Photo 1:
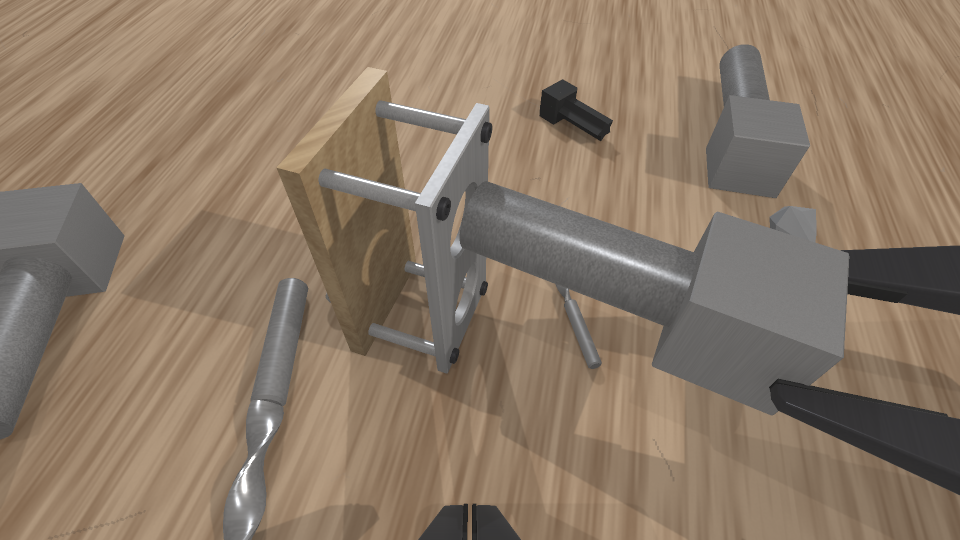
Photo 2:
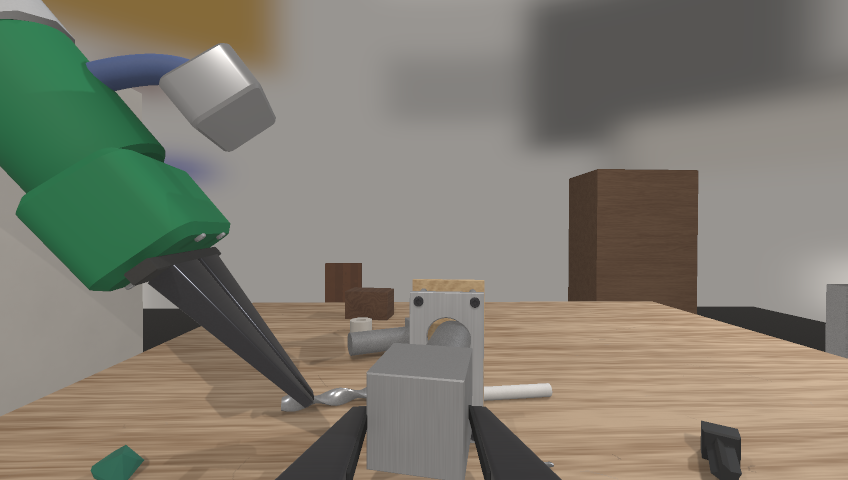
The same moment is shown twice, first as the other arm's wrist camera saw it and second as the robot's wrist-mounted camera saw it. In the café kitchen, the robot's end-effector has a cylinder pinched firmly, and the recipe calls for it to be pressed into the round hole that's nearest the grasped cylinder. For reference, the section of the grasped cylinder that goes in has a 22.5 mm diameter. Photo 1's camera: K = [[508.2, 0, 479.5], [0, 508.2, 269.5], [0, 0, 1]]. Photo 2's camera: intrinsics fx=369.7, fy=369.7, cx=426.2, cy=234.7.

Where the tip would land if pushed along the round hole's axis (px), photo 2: [452, 338]
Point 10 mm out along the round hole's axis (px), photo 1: [495, 229]
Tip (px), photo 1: [475, 215]
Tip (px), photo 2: [452, 339]
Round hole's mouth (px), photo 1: [465, 221]
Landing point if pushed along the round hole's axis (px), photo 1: [469, 213]
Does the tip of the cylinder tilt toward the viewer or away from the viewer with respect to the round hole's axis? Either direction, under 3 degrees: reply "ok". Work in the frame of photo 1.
Away
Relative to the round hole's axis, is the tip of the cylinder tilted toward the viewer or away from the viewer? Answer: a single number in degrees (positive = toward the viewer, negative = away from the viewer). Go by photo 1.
-4
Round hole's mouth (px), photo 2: [446, 337]
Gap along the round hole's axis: 2.3 mm
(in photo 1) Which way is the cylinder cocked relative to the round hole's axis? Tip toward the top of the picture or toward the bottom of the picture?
Up
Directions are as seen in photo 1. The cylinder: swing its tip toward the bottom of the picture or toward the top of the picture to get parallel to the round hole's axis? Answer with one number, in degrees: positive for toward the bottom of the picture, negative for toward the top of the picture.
5
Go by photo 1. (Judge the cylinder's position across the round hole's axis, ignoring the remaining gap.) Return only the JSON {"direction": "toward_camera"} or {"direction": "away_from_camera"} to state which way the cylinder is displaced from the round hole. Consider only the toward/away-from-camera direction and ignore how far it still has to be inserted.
{"direction": "away_from_camera"}
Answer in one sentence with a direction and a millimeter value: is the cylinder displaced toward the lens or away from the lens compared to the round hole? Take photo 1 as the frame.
It is displaced 2.5 mm away from the lens.
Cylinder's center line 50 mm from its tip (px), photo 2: [438, 370]
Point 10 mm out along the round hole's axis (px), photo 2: [445, 342]
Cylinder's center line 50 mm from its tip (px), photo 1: [629, 271]
